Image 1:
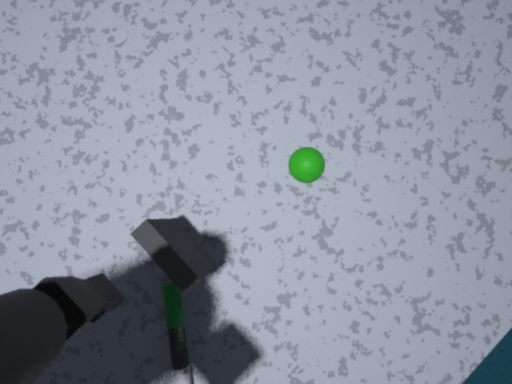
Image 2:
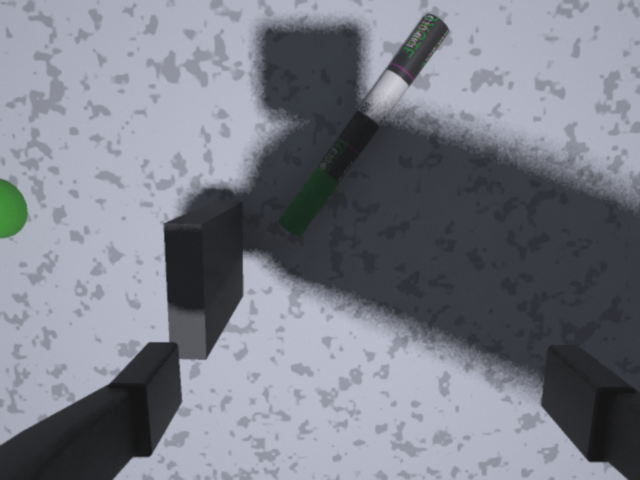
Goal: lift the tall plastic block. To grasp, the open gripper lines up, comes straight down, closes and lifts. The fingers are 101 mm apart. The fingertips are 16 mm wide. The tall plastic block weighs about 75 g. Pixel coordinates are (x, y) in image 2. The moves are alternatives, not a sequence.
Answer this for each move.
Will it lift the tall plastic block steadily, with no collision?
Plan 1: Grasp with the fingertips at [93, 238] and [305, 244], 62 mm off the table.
Yes.
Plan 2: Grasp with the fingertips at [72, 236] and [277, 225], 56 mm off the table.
Yes.
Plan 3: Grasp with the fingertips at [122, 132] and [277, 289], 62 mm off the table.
No.
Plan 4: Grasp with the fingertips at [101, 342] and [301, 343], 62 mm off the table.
Yes.
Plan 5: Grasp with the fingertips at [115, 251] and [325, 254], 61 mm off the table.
Yes.
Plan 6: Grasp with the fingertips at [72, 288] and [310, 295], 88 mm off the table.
No.
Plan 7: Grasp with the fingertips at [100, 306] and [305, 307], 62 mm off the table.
Yes.
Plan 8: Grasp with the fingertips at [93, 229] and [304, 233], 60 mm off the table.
Yes.
